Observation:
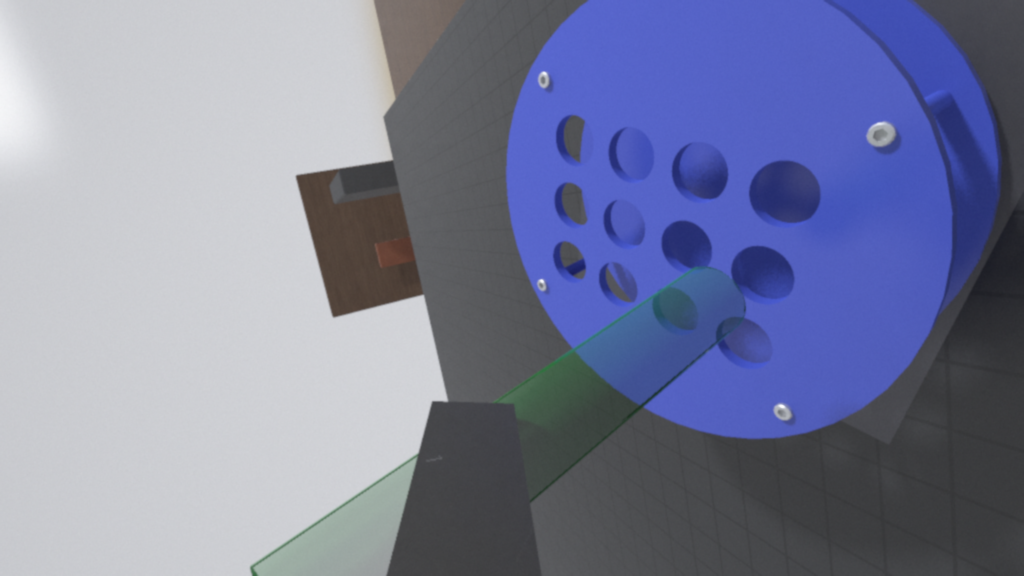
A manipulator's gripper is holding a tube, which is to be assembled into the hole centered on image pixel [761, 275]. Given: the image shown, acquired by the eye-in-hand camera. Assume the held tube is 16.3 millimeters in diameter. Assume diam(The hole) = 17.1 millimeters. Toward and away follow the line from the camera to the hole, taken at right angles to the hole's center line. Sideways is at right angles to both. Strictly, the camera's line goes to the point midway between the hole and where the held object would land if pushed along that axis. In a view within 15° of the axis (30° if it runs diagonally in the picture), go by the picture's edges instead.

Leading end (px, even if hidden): (713, 297)
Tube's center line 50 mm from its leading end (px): (558, 414)
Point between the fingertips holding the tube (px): (470, 451)
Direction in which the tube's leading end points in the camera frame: [0.75, -0.40, 0.52]
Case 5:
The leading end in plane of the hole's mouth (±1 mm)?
No
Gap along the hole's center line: 32 mm
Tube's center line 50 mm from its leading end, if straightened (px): (561, 406)
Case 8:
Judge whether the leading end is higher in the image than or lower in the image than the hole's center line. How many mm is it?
Higher, 2 mm
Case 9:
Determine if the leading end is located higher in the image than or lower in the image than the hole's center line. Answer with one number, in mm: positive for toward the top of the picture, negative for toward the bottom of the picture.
2
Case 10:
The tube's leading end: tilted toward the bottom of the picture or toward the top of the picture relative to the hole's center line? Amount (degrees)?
Up, 1°
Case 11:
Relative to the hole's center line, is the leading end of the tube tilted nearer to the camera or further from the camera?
Nearer
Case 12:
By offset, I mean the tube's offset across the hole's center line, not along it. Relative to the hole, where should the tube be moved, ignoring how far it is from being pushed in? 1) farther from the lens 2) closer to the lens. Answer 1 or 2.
1
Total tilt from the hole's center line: 3°
